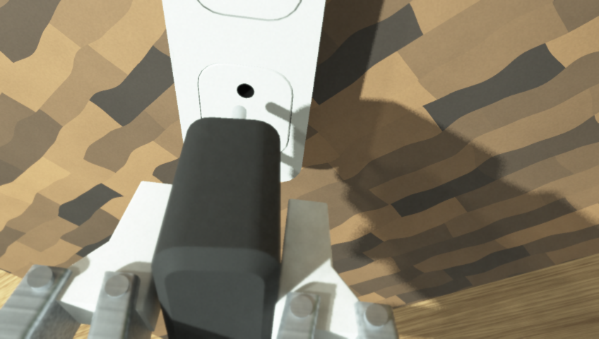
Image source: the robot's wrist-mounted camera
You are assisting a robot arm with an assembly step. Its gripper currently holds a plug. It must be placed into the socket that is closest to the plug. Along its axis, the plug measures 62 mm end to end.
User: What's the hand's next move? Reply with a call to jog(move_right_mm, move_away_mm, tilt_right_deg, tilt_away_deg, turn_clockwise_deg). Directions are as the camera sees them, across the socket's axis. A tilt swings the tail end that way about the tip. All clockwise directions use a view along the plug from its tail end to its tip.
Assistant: jog(0.2, -0.1, -5, 6, 0)
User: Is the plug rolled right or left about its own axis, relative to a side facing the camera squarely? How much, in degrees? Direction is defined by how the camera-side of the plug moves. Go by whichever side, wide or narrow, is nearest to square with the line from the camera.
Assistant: Left, 5 degrees
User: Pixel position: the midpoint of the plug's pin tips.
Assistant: [239, 136]
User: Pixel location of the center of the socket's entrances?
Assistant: [245, 114]
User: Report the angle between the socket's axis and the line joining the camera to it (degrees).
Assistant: 41 degrees
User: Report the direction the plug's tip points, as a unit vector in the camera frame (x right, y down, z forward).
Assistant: [-0.03, -0.68, 0.73]
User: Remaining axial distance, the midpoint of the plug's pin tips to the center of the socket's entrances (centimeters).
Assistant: 1.05 cm
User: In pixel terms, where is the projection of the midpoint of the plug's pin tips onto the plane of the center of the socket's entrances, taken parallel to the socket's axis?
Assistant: [245, 114]
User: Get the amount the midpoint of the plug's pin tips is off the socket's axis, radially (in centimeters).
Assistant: 0.02 cm
